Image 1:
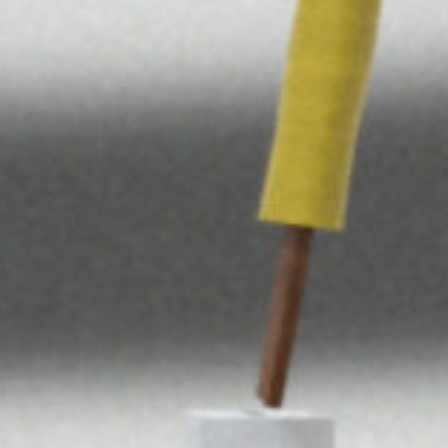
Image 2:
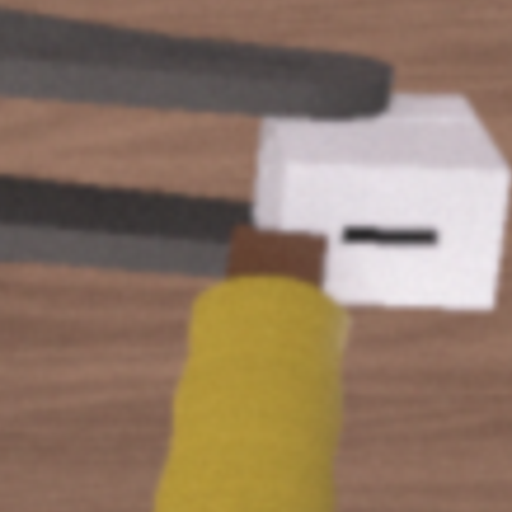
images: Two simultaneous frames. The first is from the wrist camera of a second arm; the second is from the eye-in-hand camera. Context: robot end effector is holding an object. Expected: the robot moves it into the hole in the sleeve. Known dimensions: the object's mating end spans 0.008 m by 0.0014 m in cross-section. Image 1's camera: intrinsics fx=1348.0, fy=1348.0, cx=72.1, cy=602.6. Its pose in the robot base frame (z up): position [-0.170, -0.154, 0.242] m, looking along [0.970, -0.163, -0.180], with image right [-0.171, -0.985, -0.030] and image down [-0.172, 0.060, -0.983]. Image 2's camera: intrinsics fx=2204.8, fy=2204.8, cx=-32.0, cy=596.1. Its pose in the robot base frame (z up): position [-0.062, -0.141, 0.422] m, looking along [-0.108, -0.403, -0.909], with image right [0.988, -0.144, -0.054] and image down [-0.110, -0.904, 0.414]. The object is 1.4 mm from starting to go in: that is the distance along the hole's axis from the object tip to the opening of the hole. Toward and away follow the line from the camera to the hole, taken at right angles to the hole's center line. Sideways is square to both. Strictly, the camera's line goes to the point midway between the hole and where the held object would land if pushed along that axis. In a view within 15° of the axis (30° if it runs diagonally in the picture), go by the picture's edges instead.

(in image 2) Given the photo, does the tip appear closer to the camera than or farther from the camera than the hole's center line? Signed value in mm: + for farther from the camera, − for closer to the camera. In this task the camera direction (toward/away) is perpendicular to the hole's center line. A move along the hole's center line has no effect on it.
-3.8
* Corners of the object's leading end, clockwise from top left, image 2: (236,225), (327,232), (325,247), (235,239)
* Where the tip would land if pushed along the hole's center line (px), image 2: (279,231)
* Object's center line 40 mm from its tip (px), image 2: (249,473)
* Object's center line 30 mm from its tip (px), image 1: (330,46)
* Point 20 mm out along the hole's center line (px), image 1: (259,200)
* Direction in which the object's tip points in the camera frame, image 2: [0.17, -0.55, 0.82]
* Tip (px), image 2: (280,236)
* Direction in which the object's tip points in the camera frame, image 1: [-0.13, 0.95, 0.29]
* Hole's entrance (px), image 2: (390,236)
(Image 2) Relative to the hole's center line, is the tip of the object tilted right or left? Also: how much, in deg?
Right, 9.3 degrees
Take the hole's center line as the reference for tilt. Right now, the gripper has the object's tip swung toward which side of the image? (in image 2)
Right
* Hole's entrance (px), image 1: (254,413)
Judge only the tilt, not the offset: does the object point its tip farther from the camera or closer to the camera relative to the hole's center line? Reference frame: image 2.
Closer
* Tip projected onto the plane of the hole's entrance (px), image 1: (267,417)
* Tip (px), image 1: (268,402)
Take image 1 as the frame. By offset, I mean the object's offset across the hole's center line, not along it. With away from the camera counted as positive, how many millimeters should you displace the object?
9.3 mm
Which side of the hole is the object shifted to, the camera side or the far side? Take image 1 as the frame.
The camera side, 9.3 mm.
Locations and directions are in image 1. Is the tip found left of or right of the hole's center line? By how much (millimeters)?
Right, 1.2 mm
